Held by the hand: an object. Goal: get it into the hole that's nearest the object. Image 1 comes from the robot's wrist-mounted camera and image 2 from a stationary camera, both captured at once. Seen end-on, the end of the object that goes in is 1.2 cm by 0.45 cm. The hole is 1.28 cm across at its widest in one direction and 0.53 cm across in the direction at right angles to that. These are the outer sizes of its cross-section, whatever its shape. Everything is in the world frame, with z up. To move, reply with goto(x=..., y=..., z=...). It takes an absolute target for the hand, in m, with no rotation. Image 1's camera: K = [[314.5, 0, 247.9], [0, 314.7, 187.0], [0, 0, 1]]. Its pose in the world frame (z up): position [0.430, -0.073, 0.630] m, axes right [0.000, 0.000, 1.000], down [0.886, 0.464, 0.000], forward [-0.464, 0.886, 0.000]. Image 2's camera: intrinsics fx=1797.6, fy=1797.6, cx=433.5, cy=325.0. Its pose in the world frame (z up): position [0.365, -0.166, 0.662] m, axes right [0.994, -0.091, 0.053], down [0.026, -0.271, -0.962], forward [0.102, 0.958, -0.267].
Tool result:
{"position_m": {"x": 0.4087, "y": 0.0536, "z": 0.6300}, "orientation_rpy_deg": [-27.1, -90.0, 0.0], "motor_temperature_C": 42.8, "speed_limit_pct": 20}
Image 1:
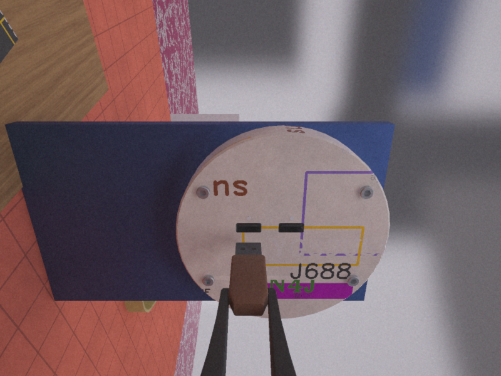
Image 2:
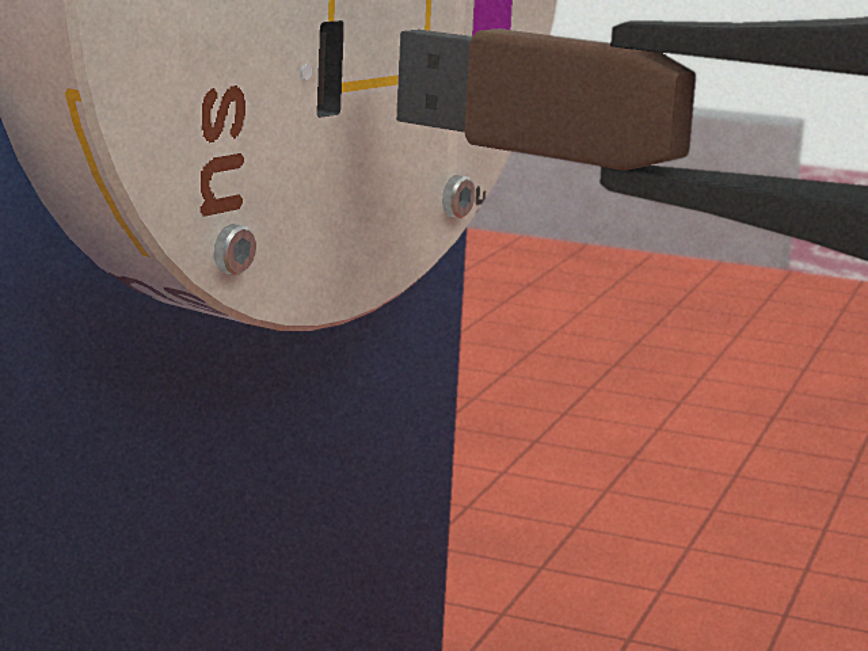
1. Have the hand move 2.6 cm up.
goto(x=0.4087, y=0.0536, z=0.6560)
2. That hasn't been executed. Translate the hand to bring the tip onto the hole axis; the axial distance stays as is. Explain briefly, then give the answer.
Now at {"x": 0.4087, "y": 0.0536, "z": 0.6300}
Move by {"x": -0.0032, "y": -0.0038, "z": 0.0001}
x: 0.4087 - 0.0032 = 0.4055
y: 0.0536 - 0.0038 = 0.0498
z: 0.6300 + 0.0001 = 0.6301
Final answer: goto(x=0.4055, y=0.0498, z=0.6301)
